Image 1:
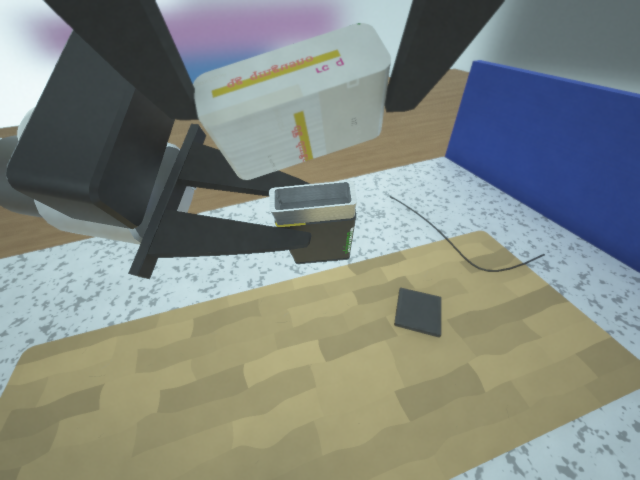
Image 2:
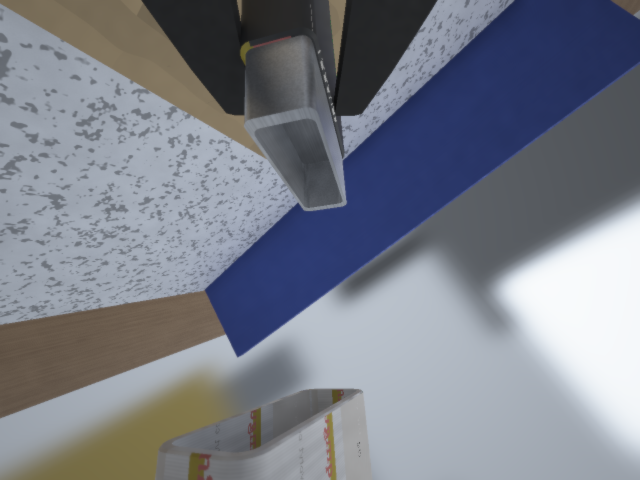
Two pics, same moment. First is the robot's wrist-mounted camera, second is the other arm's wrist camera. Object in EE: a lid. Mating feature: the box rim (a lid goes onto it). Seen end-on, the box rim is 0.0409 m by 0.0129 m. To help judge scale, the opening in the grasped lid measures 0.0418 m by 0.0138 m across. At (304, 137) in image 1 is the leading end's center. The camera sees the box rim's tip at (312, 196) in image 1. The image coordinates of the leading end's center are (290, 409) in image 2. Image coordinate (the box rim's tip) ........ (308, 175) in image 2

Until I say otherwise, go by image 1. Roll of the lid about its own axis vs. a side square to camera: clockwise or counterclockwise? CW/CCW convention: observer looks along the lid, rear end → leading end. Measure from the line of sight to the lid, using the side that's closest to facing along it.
Counterclockwise
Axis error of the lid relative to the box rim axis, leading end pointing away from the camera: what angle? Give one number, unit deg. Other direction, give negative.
-0.9
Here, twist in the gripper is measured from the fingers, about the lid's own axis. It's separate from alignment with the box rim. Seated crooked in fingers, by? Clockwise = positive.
-12.7°
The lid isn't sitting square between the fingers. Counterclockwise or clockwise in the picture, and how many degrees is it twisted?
Counterclockwise, 12.7°
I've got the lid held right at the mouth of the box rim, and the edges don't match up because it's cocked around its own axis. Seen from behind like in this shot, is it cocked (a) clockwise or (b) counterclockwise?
b
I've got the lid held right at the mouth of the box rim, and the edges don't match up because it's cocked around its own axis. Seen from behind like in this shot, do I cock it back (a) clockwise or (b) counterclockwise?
a
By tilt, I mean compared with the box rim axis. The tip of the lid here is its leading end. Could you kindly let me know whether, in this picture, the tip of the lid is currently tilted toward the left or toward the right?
The tip is tilted toward the right.
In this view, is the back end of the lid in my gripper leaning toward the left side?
Yes
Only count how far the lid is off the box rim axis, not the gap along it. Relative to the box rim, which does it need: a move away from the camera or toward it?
away
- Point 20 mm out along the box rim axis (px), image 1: (308, 172)
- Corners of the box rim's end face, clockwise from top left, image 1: (269, 188), (353, 179), (357, 204), (269, 212)
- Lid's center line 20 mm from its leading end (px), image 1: (290, 79)
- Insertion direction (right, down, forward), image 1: [0.05, 0.34, 0.94]
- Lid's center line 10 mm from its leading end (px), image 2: (291, 474)
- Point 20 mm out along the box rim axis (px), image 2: (313, 259)
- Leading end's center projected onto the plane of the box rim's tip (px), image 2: (283, 181)
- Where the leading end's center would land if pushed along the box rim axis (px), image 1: (315, 208)
